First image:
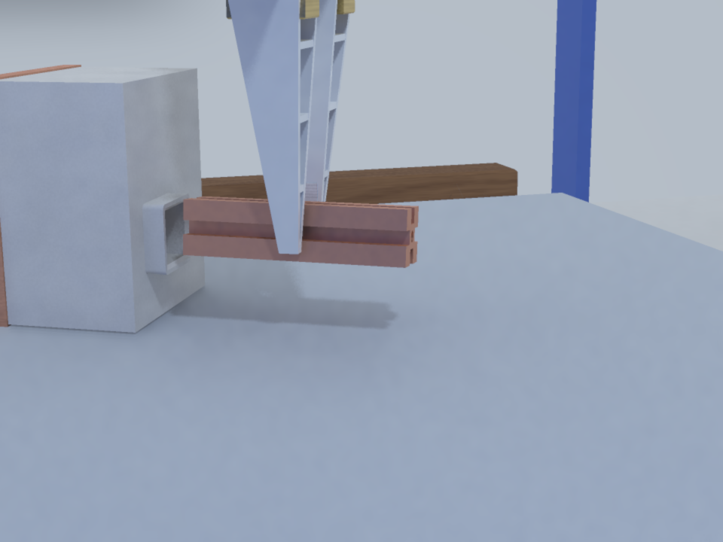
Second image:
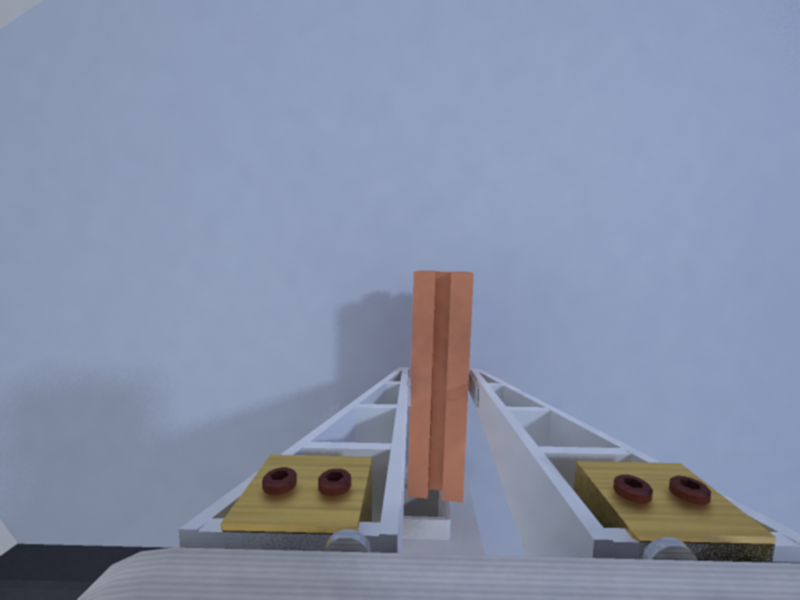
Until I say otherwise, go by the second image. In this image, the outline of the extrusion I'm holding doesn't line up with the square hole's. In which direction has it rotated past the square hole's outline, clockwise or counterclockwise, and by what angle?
Clockwise, 7°.
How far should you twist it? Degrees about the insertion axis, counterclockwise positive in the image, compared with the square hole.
+7
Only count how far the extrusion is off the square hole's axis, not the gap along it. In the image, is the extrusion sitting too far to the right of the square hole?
Yes
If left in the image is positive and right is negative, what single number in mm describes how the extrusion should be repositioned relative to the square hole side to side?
+8.1 mm
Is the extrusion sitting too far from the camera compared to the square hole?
No
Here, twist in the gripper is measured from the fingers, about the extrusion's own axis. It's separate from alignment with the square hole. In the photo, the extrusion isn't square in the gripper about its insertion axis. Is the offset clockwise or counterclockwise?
Clockwise
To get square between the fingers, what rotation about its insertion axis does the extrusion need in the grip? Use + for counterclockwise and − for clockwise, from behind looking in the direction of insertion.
7°
